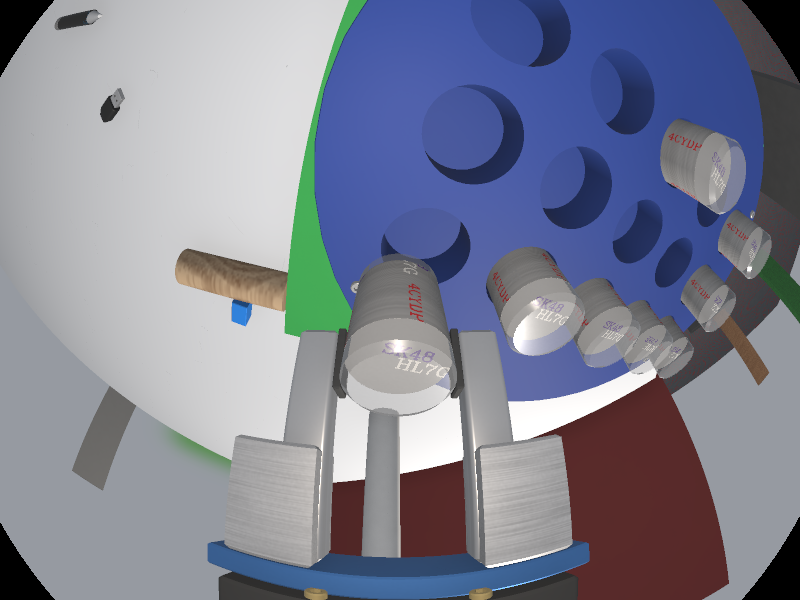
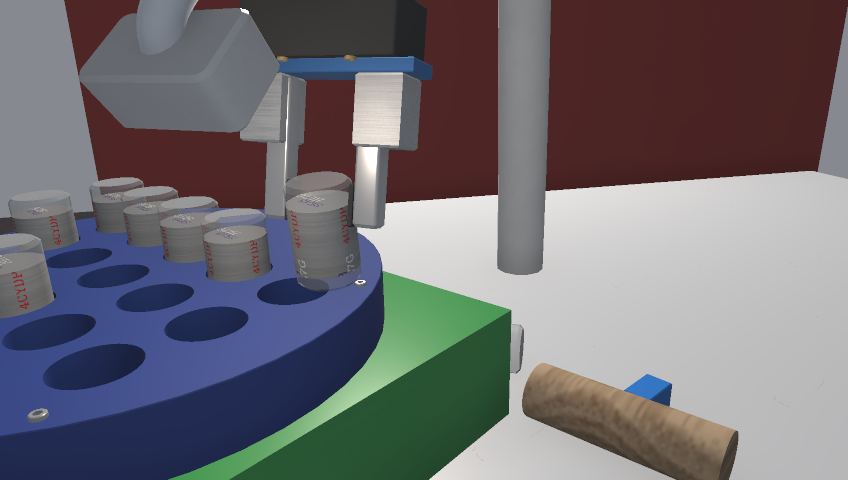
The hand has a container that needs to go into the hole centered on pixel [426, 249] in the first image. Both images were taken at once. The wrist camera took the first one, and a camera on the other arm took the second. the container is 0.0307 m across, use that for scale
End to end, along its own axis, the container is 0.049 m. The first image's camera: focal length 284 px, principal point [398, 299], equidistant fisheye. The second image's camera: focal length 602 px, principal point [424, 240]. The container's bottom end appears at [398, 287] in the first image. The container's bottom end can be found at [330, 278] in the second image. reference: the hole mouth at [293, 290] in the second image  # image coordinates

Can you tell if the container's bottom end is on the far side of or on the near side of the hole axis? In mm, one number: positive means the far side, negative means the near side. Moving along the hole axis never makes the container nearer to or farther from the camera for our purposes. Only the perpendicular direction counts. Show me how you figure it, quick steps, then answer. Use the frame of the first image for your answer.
The first image: leading end at [398, 287], hole at [426, 249]
The second image: leading end at [330, 278], hole at [293, 290]
Let g be the gap along the axis, d the offset away from the first image's camera, and s the offset to the right in the first image
s ≈ -11.3 mm
In the first image it looks 12.6 mm out along the axis: 0.51 g + 0.86 d + 0.09 s = 12.6
In the second image it looks 3.9 mm out along the axis: 0.93 g + 0.32 d + 0.2 s = 3.9
Solving: g = 1.5 mm, d = 15.0 mm
=> 15.0
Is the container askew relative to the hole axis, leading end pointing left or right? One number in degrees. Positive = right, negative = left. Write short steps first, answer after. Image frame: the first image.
Leading end at [398, 287]
30 mm back along its center line: [398, 339]
If it were straight, that would be at [398, 346]
The difference has a component of 0.9 px right
At about 3.26 px/mm, that's 0.9 / 3.26 = 0.3 mm
Its tail end leans asin(0.3 / 30) = 1° that way, so its leading end points left
=> -1
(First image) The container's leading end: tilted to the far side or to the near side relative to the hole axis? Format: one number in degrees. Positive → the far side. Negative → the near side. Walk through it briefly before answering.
Leading end at [398, 287]
30 mm back along its center line: [398, 339]
If it were straight, that would be at [398, 346]
The difference has a component of 6.4 px to the near side
At about 2.16 px/mm, that's 6.4 / 2.16 = 3.0 mm
Its tail end leans asin(3.0 / 30) = 6° that way, so its leading end points to the far side
=> 6
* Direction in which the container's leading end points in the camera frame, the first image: [0.00, -0.56, 0.83]
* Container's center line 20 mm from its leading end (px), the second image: [324, 239]
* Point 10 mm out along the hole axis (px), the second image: [291, 270]
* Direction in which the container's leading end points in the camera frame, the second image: [0.06, 0.92, 0.39]
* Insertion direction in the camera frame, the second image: [0.02, 0.95, 0.31]
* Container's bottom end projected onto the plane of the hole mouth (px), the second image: [330, 281]
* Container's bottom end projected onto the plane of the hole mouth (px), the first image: [398, 285]
